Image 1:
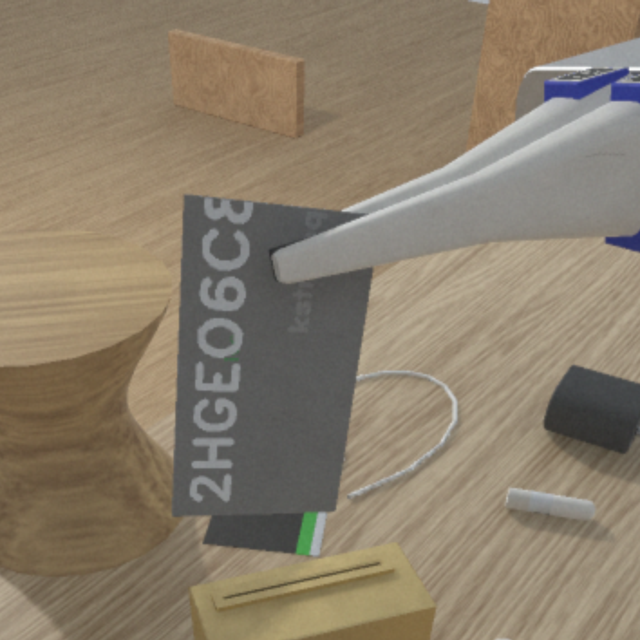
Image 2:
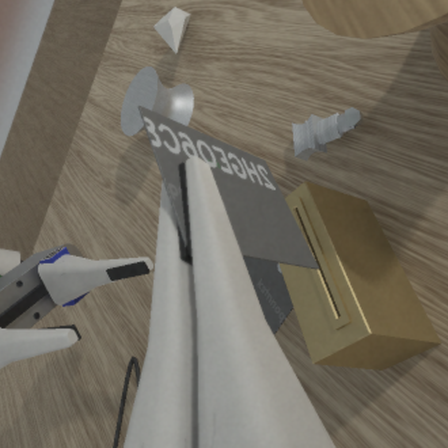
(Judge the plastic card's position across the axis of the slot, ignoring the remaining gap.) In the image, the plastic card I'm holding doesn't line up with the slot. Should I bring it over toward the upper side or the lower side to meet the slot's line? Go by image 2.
lower
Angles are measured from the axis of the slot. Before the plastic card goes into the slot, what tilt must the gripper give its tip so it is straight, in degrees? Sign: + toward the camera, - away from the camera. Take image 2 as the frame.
+17°
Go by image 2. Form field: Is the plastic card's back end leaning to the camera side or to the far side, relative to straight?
The back end leans 17° to the camera side.
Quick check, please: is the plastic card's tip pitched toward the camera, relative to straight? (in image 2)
No
